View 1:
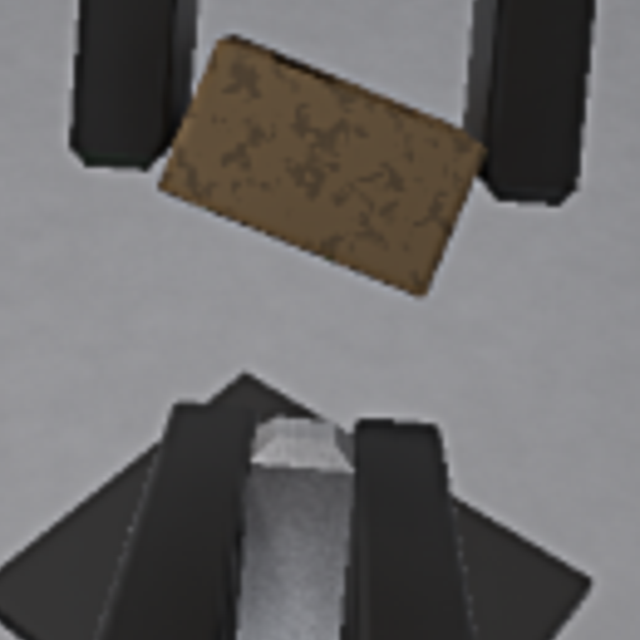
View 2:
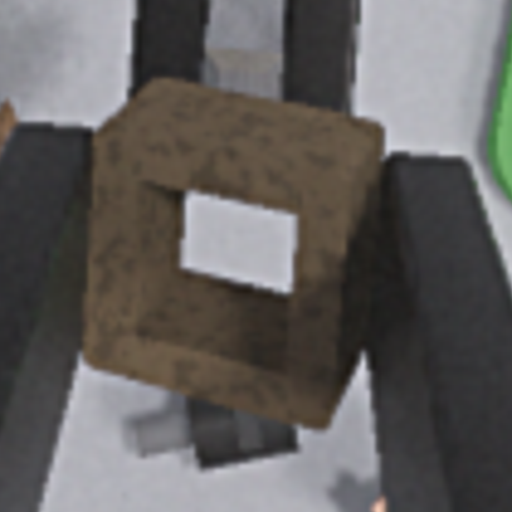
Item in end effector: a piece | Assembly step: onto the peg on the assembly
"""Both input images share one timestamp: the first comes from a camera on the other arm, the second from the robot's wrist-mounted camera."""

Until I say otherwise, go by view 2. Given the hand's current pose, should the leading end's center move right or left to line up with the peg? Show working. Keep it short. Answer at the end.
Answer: Leading end at [257, 213], peg at [240, 93]
Gap along the axis ≈ 18.2 mm
Pushed straight on, it lands at [259, 147]
Its miss has a component of 22.2 px right
Scale that way ≈ 8.4 px/mm
Offset = 22.2 / 8.4 = 2.6 mm
Final answer: left
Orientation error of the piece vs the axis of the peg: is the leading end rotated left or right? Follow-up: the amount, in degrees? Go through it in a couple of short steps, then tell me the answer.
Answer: Leading end at [257, 213]
10 mm back along its center line: [225, 255]
If it were straight, that would be at [256, 256]
The difference has a component of 30.5 px left
At about 10.04 px/mm, that's 30.5 / 10.04 = 3.0 mm
Its rear end leans asin(3.0 / 10) = 17° that way, so its leading end points right
Final answer: right, 17 degrees
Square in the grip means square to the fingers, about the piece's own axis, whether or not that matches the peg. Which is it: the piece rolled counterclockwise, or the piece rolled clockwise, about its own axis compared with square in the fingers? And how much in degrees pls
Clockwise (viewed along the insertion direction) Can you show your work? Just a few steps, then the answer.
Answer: Across its leading end, its midline runs from [144, 187] to [377, 240]
Square in the fingers, that would run from [144, 186] to [377, 241]
So it's rolled about 0°
Final answer: 0 degrees
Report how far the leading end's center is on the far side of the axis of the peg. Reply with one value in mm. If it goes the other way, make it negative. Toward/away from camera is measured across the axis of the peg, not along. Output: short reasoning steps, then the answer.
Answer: View 2: leading end at [257, 213], peg at [240, 93]
View 1: leading end at [293, 223], peg at [305, 428]
Let g be the gap along the axis, d the offset away from view 2's camera, and s the offset to the right in view 2
s ≈ 2.6 mm
In view 2 it looks 12.2 mm out along the axis: 0.34 g + 0.94 d - 0.02 s = 12.2
In view 1 it looks 19.3 mm out along the axis: 0.95 g + 0.32 d - 0.01 s = 19.3
Solving: g = 18.2 mm, d = 6.5 mm
Final answer: +6.5
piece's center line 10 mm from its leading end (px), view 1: [332, 129]
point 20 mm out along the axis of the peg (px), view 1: [322, 219]
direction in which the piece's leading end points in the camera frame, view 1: [-0.38, 0.92, 0.03]
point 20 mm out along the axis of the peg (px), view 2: [235, 159]
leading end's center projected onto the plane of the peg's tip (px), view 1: [278, 404]
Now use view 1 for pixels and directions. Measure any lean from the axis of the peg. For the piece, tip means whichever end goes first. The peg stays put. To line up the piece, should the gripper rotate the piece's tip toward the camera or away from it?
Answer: Rotate the tip 2° away from the camera.
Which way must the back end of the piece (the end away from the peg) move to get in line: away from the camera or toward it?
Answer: Toward it
